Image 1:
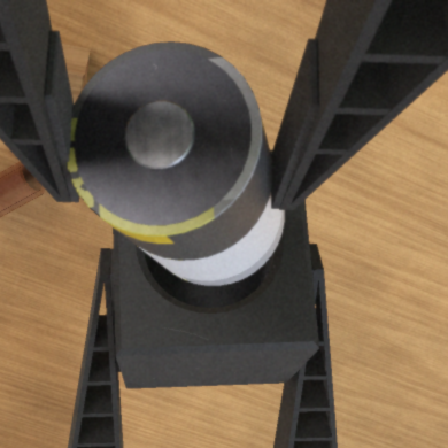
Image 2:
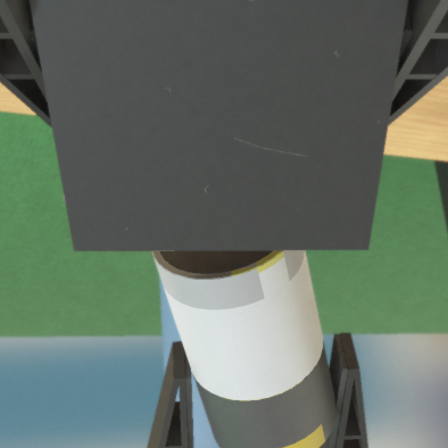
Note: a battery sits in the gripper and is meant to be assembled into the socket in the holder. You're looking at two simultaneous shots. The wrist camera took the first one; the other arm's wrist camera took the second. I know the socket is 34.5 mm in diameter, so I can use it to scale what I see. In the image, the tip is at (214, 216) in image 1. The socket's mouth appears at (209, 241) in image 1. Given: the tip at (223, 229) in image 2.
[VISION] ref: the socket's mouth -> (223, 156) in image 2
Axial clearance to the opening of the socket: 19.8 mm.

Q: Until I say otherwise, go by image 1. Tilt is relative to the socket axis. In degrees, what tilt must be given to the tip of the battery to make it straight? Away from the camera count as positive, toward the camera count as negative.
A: -10°

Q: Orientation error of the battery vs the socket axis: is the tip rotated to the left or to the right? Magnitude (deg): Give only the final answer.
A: 10° right

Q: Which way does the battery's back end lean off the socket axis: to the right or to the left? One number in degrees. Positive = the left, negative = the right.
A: 10
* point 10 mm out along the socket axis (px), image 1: (211, 228)
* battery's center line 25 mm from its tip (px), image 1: (196, 190)
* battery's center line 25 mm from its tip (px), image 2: (246, 313)
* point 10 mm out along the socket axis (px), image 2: (223, 193)
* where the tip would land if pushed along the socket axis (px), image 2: (223, 157)
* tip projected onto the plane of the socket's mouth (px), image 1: (209, 243)

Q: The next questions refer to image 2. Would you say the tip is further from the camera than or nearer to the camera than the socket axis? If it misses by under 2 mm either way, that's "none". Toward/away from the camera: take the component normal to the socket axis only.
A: none

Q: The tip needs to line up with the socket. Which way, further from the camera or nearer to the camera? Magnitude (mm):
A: 0.4 mm further
